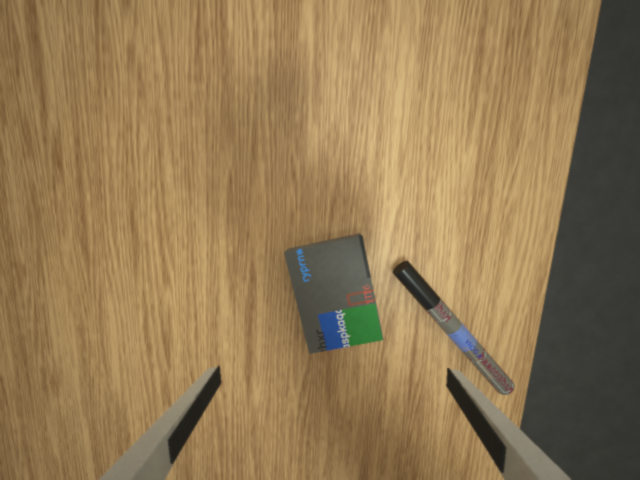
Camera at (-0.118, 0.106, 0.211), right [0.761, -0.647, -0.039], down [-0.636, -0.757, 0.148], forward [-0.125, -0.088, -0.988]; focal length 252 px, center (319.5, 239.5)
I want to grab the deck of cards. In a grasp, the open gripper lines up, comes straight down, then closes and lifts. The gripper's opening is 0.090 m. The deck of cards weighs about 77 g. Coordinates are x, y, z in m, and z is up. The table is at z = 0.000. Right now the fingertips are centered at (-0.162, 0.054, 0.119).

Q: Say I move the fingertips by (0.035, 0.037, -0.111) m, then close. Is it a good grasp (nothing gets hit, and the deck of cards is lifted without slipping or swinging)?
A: No.

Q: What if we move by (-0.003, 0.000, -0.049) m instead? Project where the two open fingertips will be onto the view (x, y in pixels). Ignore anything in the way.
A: (252, 322) and (403, 322)
